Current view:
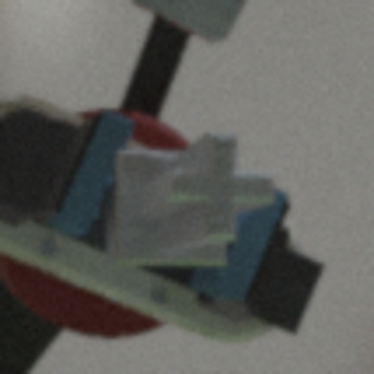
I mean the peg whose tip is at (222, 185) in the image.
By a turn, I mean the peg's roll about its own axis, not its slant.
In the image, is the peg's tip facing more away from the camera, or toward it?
Toward
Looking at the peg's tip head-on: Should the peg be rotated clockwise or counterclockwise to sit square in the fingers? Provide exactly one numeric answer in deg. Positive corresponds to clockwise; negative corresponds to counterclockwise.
22
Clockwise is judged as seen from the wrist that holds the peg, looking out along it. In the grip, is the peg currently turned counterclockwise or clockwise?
Clockwise
